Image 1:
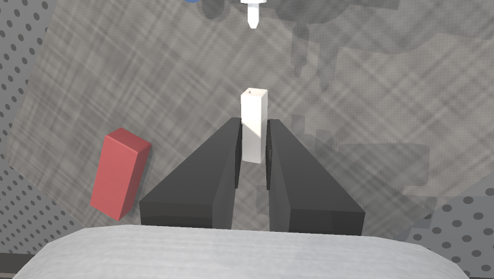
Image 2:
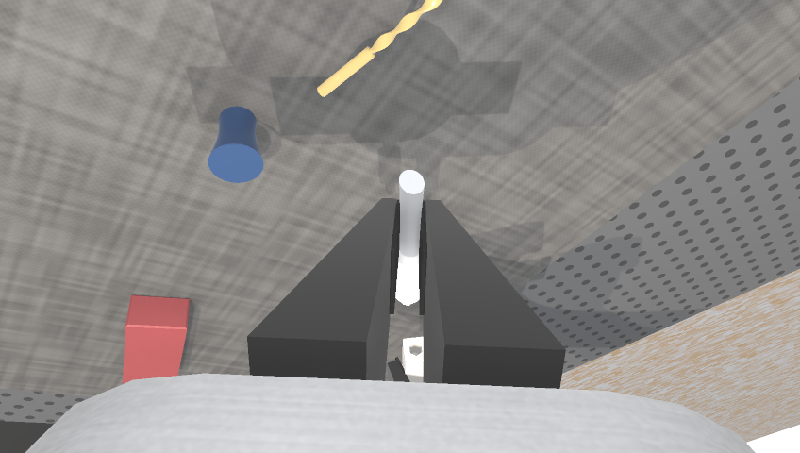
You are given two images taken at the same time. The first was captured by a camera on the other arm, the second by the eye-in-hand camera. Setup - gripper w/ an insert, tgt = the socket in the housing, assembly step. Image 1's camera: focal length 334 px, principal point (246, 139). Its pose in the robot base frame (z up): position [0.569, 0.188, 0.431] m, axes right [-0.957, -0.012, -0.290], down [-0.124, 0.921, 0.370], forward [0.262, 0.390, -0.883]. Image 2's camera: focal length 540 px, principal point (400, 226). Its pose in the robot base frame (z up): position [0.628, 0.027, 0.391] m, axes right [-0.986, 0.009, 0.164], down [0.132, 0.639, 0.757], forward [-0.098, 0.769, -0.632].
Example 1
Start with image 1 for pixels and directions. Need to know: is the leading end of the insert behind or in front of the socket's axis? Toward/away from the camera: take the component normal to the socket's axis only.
behind

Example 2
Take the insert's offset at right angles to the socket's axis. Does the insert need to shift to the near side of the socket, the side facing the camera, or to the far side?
near

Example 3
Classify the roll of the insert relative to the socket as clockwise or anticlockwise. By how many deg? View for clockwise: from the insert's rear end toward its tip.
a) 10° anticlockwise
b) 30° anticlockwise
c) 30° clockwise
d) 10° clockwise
a
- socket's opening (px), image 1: (254, 92)
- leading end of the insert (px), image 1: (253, 28)
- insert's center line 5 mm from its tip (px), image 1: (253, 15)
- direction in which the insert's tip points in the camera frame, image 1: [0.01, 0.88, 0.47]
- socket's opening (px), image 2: (415, 348)
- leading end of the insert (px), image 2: (407, 302)
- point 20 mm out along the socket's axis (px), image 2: (417, 328)
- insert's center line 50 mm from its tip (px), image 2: (410, 225)
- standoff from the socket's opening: 0.026 m
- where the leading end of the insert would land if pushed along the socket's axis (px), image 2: (406, 331)
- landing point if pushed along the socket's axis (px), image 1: (253, 85)

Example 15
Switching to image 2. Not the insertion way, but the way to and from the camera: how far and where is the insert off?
7 mm too far from the camera

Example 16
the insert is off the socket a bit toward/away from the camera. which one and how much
away, 7 mm
